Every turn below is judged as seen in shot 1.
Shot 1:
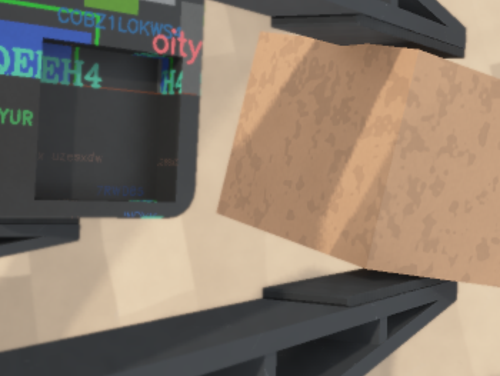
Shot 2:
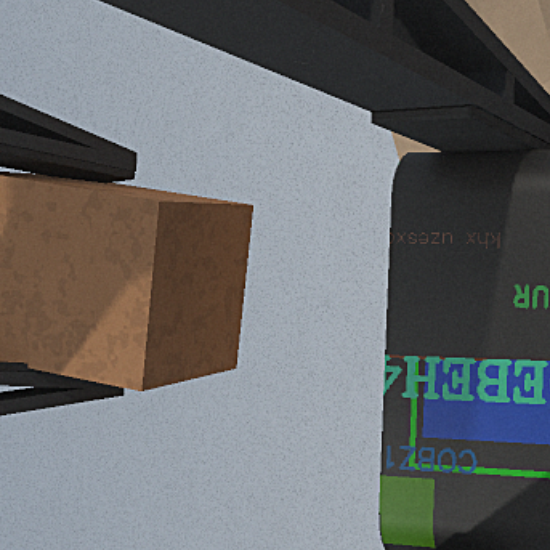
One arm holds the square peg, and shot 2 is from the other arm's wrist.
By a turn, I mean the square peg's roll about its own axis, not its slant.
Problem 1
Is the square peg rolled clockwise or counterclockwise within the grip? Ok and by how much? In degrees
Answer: clockwise, 9°
